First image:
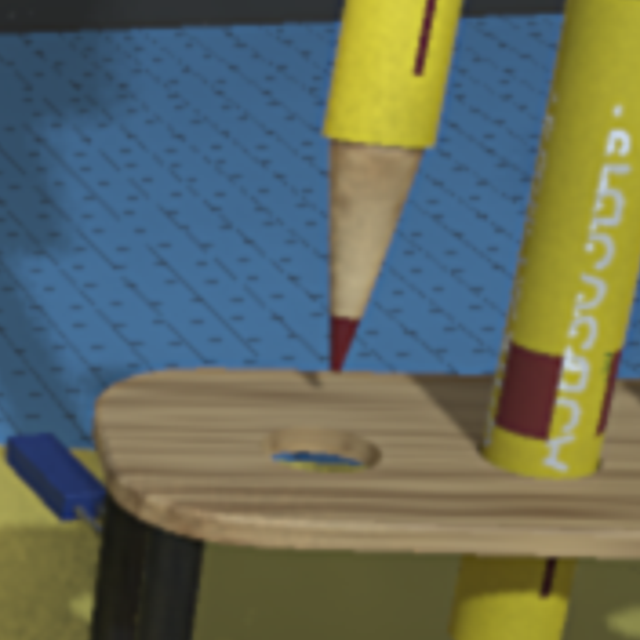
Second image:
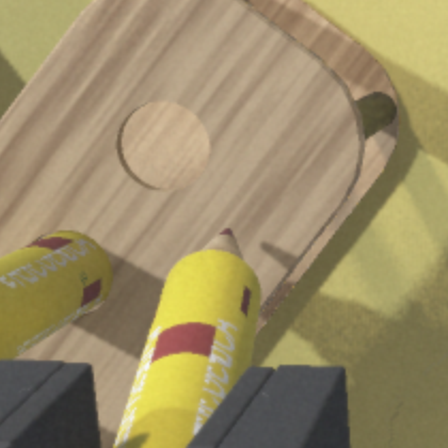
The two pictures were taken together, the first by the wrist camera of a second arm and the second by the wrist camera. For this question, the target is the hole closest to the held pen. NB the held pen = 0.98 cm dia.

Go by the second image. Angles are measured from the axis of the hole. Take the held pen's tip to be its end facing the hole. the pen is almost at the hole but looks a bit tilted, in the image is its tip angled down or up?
its tip is angled up.
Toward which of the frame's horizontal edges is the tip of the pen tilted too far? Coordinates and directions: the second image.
Toward the top edge
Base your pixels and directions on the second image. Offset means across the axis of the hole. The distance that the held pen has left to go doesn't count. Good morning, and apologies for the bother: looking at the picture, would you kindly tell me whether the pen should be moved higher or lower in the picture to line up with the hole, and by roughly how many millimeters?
Higher, by 10 mm
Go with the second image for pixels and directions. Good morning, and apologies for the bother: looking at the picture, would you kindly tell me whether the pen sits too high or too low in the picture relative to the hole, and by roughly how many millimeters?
Too low, by 10 mm
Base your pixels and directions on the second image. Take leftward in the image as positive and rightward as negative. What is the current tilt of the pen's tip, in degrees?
6°
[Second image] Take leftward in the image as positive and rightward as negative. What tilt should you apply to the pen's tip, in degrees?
-6°
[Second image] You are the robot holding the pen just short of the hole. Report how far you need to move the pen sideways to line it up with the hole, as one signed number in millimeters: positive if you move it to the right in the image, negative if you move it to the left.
-7 mm
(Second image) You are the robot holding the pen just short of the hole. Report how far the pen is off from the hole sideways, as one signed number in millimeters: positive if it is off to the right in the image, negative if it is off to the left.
+7 mm
